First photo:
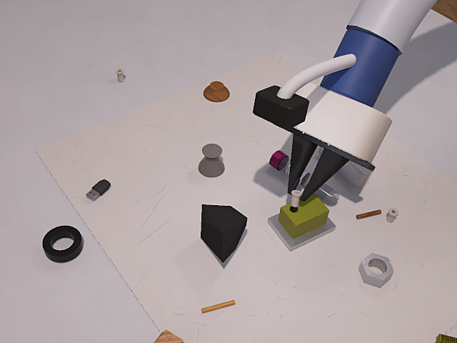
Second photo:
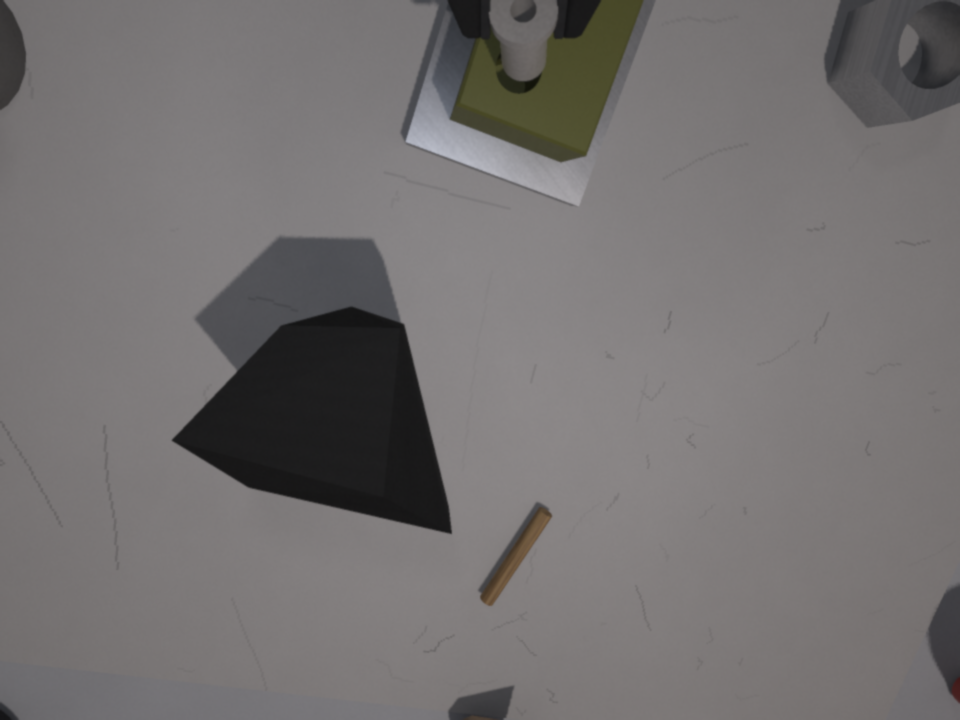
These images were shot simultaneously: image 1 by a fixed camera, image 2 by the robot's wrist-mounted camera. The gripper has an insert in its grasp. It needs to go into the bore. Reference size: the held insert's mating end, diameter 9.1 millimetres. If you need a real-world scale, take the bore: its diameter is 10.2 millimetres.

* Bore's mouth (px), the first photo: (293, 209)
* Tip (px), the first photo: (294, 205)
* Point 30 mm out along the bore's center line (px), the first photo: (297, 192)
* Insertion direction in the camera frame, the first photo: [-0.05, 0.68, 0.73]
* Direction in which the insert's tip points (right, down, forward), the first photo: [-0.10, 0.89, 0.45]
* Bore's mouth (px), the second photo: (519, 68)
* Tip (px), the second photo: (523, 59)
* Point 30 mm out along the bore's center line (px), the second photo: (547, 32)
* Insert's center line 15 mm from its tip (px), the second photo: (523, 15)
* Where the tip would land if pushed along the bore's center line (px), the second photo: (518, 66)
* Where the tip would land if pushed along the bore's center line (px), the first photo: (293, 209)
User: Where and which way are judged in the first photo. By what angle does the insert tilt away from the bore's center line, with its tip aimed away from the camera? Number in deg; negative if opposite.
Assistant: -20
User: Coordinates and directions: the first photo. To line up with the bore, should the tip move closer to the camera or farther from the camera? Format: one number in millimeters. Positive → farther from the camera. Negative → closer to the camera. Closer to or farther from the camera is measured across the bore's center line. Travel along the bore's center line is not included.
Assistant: 0
